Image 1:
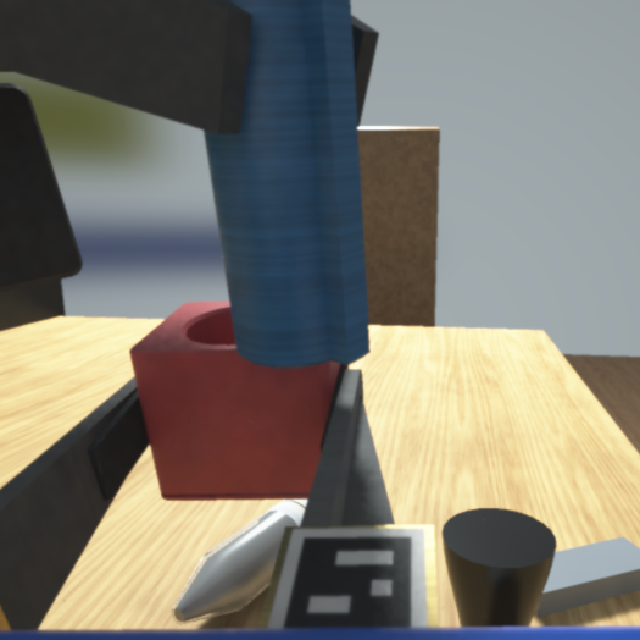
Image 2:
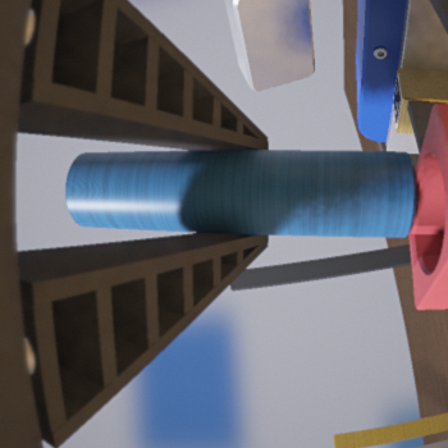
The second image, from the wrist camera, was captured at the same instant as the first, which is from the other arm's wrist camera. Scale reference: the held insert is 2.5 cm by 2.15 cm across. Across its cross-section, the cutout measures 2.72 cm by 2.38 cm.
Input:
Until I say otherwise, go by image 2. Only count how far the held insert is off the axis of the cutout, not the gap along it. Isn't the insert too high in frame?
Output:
Yes
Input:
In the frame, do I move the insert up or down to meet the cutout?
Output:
down
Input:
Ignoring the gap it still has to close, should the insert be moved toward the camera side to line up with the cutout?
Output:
Yes
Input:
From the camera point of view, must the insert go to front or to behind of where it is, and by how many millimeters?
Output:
To front, 18.7 mm
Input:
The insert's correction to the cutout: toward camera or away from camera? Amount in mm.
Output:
Toward camera, 18.7 mm.
